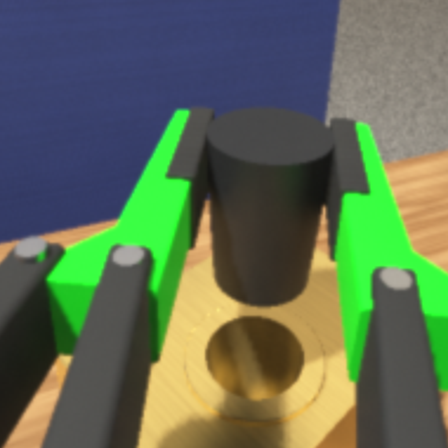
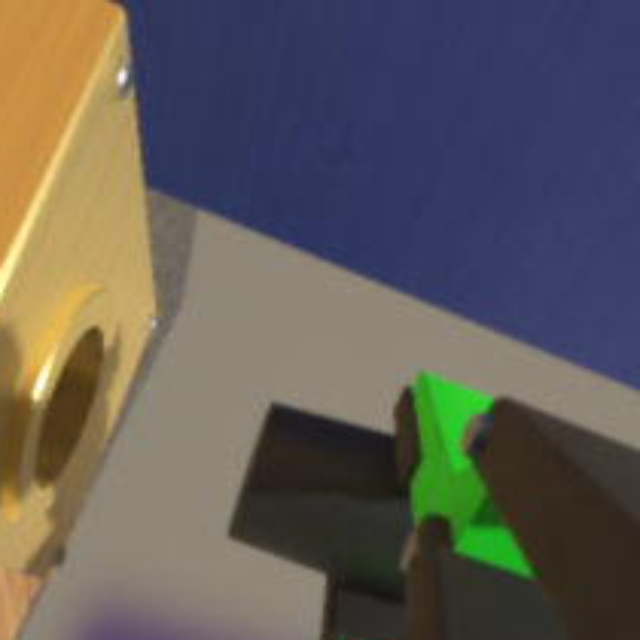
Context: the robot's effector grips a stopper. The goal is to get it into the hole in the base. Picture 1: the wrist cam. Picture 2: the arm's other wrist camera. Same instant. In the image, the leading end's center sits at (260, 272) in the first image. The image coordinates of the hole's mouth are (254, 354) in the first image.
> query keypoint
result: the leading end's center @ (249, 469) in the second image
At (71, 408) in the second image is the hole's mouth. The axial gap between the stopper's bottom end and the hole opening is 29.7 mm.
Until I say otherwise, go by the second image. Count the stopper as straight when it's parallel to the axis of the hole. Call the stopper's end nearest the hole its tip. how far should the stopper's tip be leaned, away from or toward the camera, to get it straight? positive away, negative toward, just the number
+2°
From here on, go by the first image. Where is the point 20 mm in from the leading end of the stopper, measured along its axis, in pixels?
(265, 206)
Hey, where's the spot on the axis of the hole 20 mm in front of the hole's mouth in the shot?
(258, 300)
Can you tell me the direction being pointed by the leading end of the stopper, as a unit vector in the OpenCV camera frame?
[-0.05, 0.91, 0.40]
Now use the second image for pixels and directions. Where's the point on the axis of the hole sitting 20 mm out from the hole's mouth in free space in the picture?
(193, 449)
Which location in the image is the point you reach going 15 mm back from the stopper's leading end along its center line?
(332, 496)
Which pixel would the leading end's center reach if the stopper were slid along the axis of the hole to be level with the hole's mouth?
(71, 408)
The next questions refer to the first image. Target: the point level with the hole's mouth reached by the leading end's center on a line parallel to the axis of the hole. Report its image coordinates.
(254, 354)
